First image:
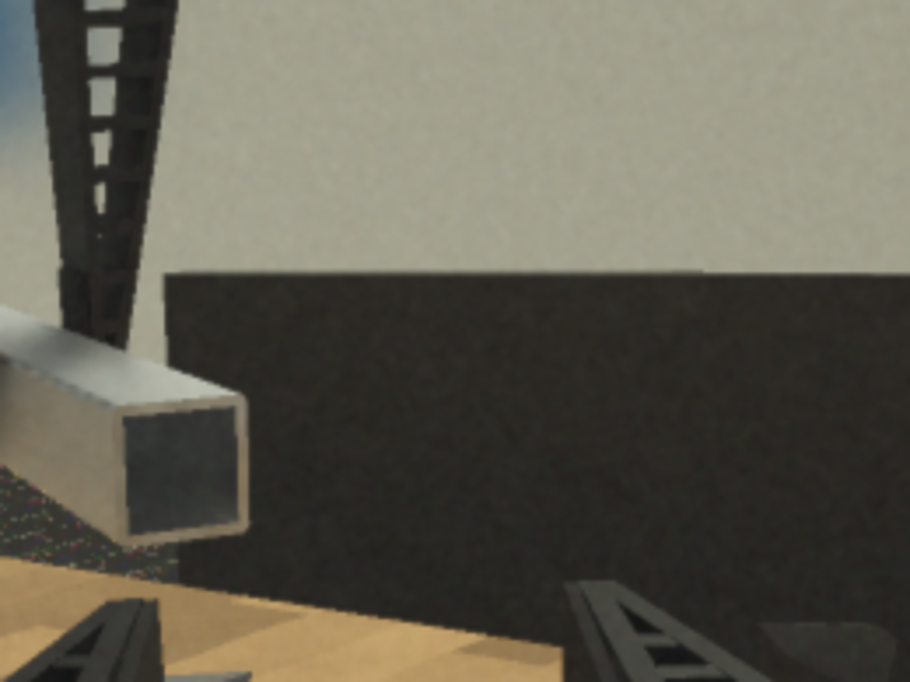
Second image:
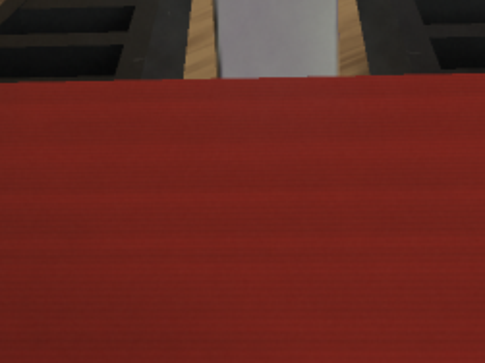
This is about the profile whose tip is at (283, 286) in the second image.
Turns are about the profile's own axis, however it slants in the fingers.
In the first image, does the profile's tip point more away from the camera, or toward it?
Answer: Toward
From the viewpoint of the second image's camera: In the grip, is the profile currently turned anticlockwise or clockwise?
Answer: Anticlockwise
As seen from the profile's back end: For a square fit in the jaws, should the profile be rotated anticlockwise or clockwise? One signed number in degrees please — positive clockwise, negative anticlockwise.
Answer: 2
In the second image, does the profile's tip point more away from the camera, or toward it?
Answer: Away
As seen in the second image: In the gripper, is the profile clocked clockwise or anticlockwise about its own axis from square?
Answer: Anticlockwise
